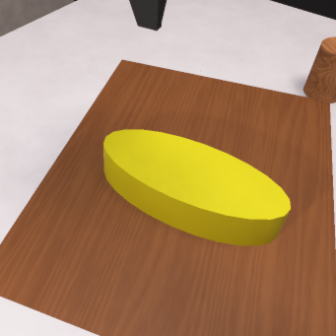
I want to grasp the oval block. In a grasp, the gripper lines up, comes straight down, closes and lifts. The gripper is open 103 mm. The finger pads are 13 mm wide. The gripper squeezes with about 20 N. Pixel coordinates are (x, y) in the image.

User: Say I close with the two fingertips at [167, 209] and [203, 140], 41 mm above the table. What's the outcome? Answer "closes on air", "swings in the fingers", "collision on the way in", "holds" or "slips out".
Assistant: holds
